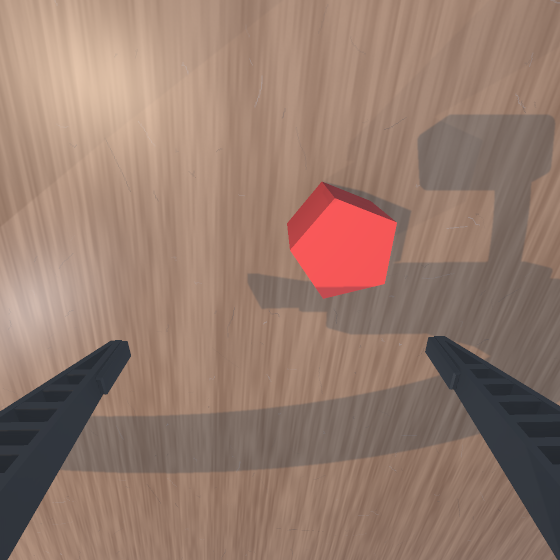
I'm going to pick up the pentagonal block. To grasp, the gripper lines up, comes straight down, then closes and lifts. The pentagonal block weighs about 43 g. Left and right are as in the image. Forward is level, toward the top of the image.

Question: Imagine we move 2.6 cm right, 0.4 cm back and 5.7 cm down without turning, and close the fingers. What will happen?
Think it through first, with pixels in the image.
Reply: Open fingertips: [231, 283] and [429, 280]
Their height above the table: 2.0 cm
Way in: clear.
The fingers overlap it by 1.9 cm from their tips.
They only catch its edge, so the first finger pushes it aside.
Answer: A finger catches its edge, and pushes it aside.
